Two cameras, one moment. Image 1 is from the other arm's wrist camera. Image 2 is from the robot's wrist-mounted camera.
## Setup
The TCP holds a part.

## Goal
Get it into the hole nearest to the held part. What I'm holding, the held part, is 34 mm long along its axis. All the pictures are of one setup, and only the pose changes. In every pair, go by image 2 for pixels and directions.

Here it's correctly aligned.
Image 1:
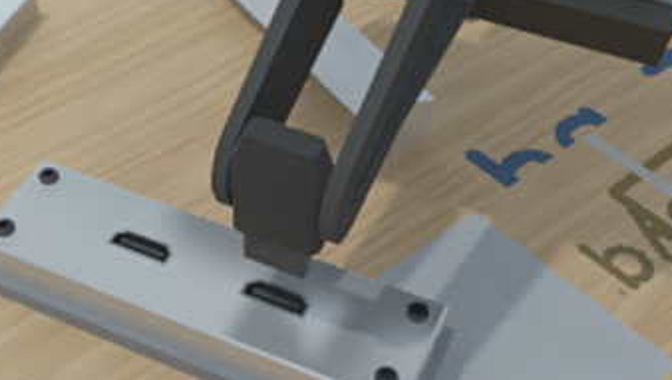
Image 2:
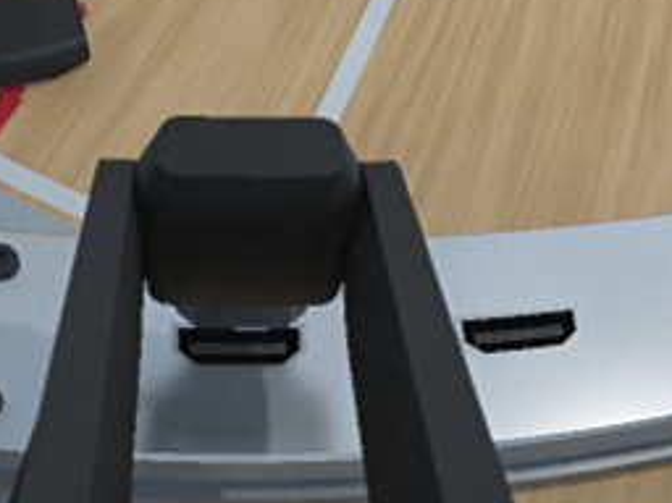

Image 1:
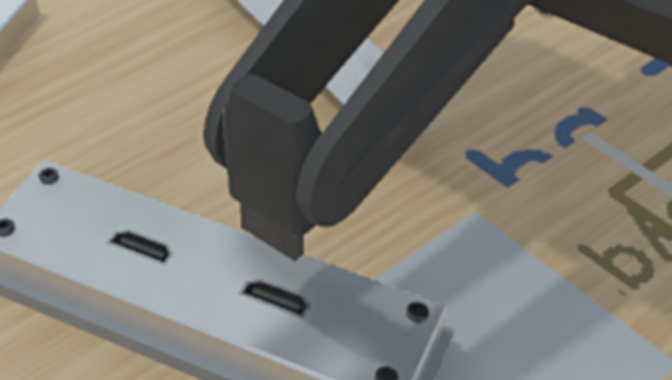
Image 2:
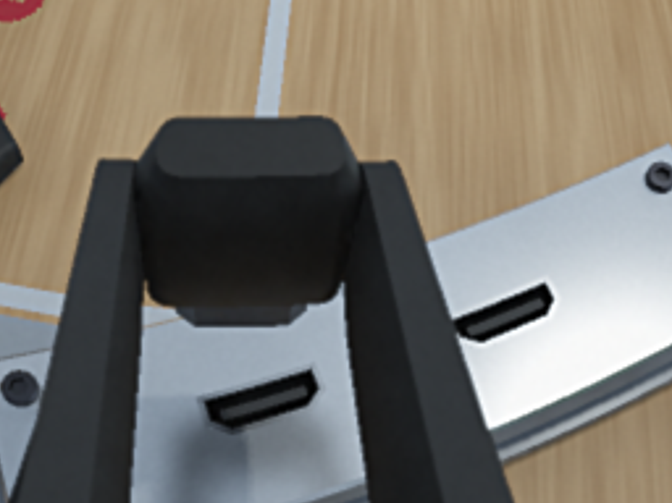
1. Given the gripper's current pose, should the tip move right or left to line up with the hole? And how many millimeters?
2.1 mm right
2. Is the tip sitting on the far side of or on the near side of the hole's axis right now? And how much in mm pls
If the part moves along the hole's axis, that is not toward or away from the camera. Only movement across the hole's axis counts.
3.9 mm to the far side
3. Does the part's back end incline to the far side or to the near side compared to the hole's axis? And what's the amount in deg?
1.0 degrees to the far side
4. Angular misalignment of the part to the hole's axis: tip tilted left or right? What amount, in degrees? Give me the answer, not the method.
2.8 degrees left
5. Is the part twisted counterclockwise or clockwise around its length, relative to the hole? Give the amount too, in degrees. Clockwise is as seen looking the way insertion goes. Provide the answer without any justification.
15.9 degrees clockwise
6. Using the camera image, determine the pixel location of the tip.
x=240, y=310
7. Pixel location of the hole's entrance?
x=264, y=401

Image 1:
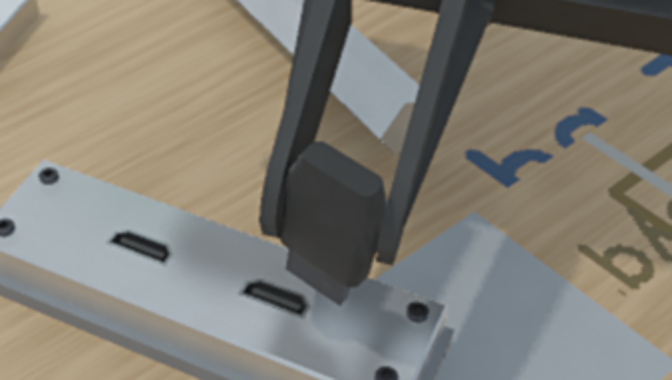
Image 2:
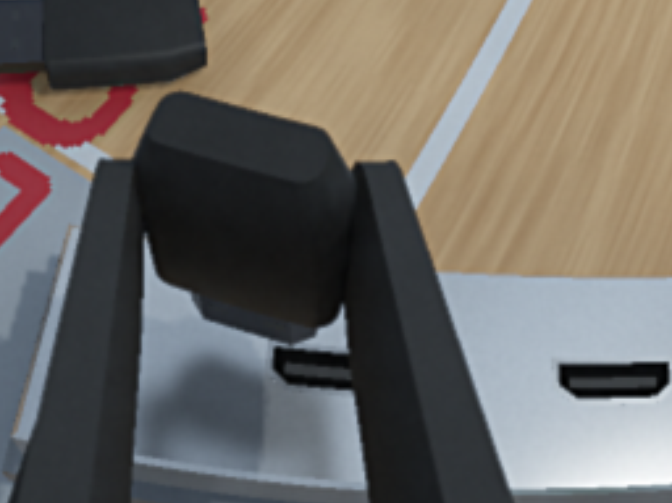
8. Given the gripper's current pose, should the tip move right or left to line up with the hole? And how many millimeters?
9.8 mm right
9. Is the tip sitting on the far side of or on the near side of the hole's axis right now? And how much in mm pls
0.5 mm to the far side
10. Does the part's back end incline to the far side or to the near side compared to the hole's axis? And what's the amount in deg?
2.2 degrees to the far side
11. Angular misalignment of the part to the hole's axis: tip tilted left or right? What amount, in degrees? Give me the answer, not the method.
4.6 degrees right
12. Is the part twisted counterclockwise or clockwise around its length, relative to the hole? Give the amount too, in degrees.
12.9 degrees clockwise
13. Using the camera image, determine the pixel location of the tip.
x=254, y=316
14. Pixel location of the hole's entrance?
x=333, y=370

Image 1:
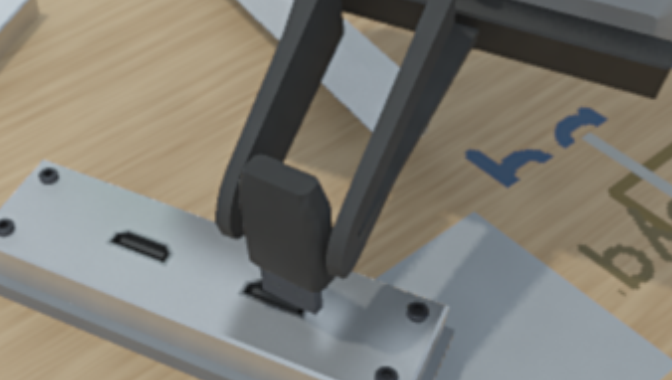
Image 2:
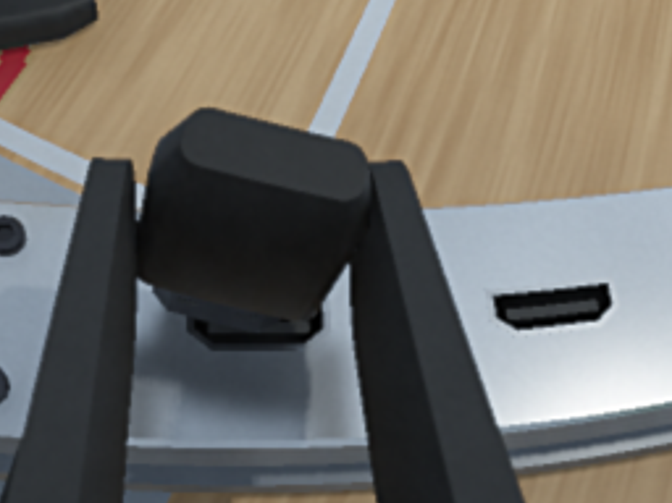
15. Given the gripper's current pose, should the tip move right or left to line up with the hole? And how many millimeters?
4.9 mm right
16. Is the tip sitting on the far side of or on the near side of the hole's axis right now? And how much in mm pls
0.7 mm to the far side
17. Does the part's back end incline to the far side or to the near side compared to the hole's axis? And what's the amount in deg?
0.9 degrees to the far side
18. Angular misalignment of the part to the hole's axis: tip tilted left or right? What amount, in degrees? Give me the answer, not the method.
7.8 degrees left
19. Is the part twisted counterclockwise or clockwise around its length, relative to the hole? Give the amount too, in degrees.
11.8 degrees clockwise
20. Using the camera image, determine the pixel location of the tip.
x=215, y=305
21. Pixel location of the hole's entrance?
x=259, y=324
